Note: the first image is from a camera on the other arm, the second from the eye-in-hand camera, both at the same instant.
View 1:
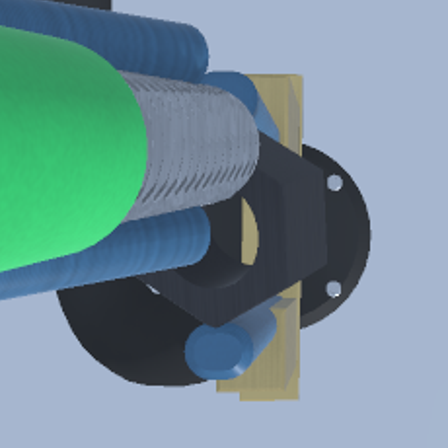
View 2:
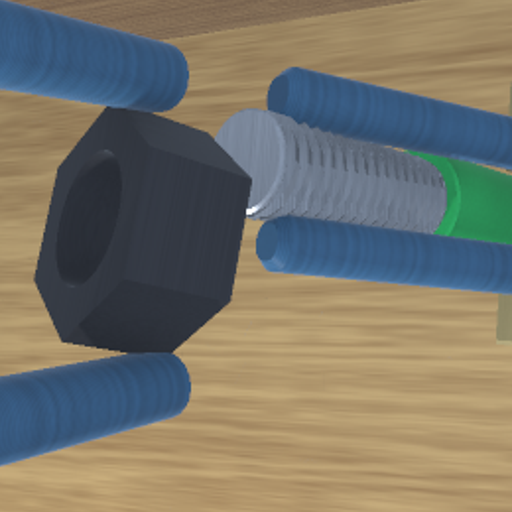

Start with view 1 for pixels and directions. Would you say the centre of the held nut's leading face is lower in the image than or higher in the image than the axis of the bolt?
Lower
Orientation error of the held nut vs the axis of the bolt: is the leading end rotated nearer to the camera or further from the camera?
Further
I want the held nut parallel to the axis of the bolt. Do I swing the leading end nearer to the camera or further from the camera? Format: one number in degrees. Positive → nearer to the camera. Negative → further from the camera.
12
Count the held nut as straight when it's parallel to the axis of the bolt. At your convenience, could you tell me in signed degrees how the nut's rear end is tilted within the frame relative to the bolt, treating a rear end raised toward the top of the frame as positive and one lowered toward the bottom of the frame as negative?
+5°
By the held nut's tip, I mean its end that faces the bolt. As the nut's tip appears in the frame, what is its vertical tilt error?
Tip tilted down
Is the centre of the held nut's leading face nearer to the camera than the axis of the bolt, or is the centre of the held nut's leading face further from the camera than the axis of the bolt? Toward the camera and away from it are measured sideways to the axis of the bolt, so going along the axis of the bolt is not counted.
Further
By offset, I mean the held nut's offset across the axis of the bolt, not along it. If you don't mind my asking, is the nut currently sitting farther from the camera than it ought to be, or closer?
farther
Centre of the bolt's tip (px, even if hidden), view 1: (203, 144)
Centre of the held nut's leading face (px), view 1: (206, 233)
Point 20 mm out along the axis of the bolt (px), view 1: (241, 143)
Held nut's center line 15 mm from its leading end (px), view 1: (246, 216)
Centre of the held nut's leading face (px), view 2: (188, 244)
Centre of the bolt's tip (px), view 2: (242, 161)
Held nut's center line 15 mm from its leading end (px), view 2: (100, 221)
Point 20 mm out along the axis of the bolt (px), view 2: (150, 138)
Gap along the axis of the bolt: 15 mm
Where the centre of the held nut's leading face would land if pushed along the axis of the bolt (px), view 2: (255, 253)
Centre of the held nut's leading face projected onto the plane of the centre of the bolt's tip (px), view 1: (175, 242)
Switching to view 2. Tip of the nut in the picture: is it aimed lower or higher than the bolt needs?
lower
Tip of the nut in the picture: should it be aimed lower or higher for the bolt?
higher
